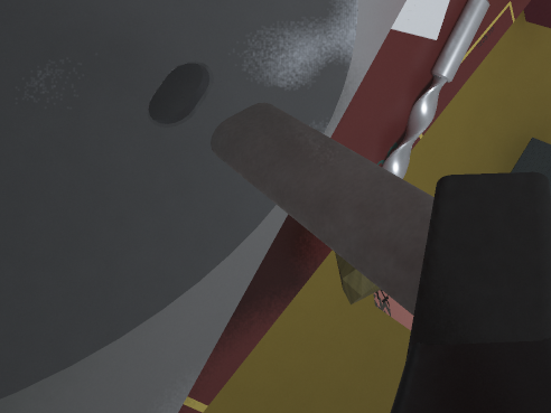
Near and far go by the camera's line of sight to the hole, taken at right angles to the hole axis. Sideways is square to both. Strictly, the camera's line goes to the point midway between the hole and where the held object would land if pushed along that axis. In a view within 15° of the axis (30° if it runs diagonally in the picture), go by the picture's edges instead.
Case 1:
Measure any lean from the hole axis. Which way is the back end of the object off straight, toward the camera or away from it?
Toward the camera, by 10°.
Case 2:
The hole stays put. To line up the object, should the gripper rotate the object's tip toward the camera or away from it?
Rotate the tip 10° toward the camera.
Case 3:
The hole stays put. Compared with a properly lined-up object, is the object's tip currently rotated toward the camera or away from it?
The tip is rotated 10° away from the camera.
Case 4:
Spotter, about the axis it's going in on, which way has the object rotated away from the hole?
Clockwise
